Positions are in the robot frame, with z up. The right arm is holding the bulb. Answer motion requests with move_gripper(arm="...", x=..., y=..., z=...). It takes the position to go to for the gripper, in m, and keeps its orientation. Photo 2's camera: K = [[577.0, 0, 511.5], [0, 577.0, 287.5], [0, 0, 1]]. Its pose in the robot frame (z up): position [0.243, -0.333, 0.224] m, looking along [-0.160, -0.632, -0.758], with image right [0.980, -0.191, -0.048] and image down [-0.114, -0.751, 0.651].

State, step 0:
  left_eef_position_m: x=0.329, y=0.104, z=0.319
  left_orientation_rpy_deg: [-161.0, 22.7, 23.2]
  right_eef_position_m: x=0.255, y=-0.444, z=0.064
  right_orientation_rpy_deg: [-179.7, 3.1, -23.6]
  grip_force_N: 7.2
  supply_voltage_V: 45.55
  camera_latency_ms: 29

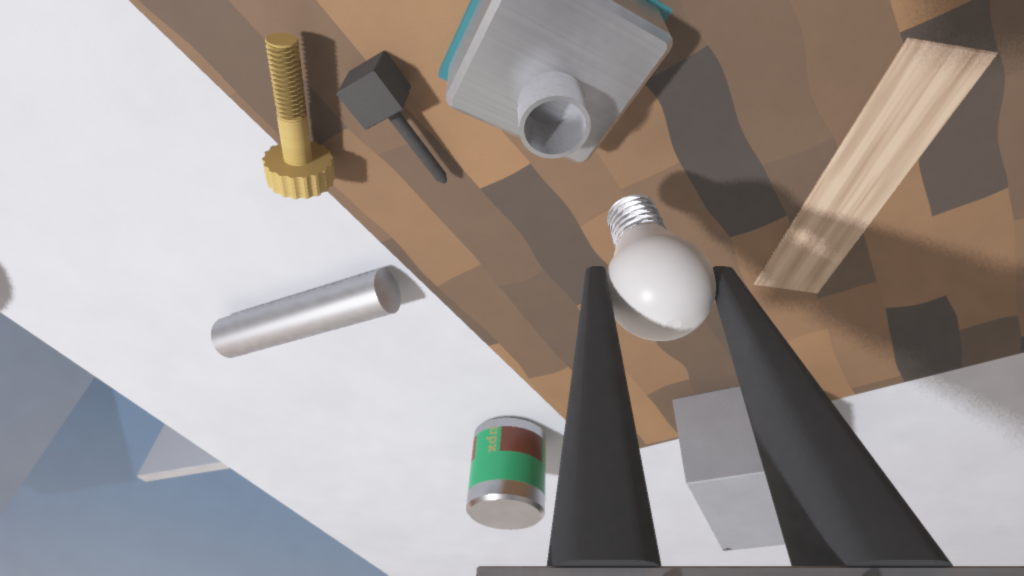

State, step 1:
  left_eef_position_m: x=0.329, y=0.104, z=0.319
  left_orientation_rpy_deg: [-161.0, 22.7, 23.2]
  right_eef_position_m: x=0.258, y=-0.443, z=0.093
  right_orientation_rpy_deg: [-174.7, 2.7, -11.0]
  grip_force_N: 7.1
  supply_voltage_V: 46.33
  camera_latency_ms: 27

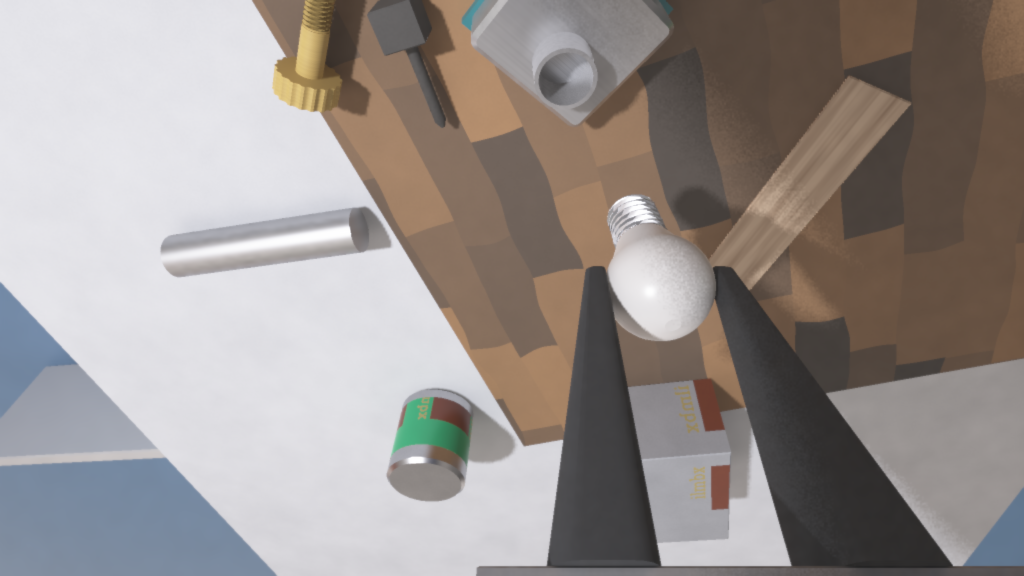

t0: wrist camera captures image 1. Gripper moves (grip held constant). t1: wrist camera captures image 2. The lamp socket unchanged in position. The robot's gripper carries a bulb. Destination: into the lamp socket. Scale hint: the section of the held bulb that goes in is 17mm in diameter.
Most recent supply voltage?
46.33 V
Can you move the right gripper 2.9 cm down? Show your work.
Now at x=0.258, y=-0.443, z=0.093
Move by x=0.000, y=0.000, z=-0.029
x: 0.258 + 0.000 = 0.258
y: -0.443 + 0.000 = -0.443
z: 0.093 - 0.029 = 0.064
Final answer: move_gripper(arm="right", x=0.258, y=-0.443, z=0.064)
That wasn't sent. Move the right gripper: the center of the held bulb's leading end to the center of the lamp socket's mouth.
move_gripper(arm="right", x=0.242, y=-0.405, z=0.067)
